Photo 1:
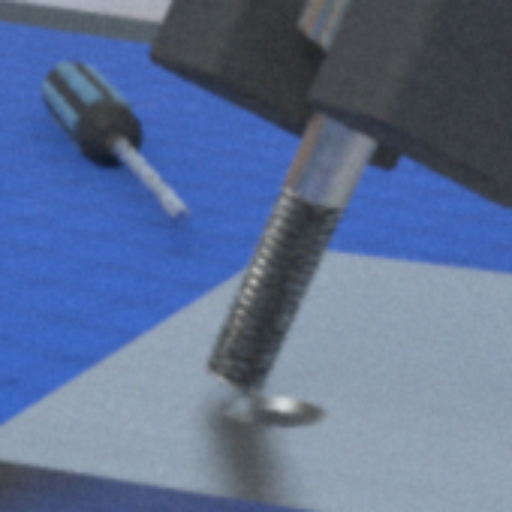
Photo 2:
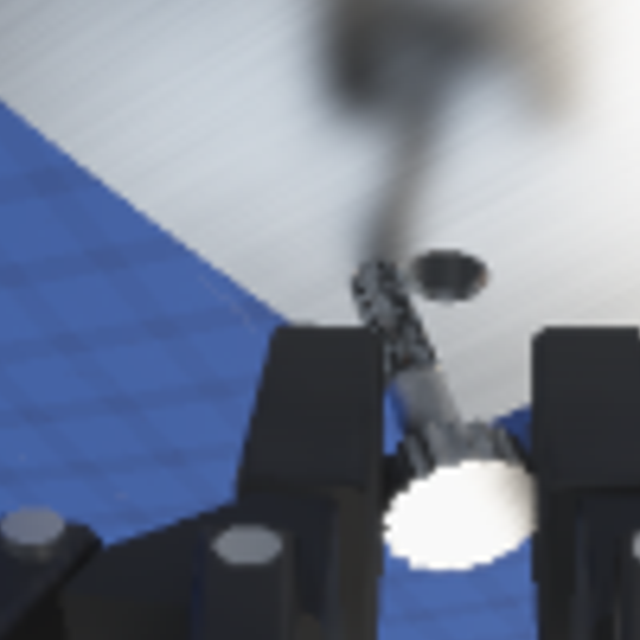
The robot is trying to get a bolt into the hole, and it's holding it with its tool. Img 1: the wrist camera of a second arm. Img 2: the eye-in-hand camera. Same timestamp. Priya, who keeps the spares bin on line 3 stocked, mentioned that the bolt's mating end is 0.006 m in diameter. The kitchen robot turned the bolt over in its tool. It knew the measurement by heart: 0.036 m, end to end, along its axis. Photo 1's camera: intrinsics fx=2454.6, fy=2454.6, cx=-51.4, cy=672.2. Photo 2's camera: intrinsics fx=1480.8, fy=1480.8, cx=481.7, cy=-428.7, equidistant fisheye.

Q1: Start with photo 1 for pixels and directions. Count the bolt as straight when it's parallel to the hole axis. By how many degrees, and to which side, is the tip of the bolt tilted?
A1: 18° to the left
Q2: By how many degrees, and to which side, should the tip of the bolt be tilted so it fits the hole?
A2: 18° to the right
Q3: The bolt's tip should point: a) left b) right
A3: b
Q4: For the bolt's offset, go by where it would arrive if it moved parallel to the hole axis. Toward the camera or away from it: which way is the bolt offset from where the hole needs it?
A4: Away
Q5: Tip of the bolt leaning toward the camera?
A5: No
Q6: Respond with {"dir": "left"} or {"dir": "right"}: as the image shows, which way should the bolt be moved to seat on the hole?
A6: {"dir": "right"}
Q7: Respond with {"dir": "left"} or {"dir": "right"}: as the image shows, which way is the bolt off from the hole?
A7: {"dir": "left"}
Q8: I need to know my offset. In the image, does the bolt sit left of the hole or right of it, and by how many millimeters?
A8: Left of it, 3.8 mm
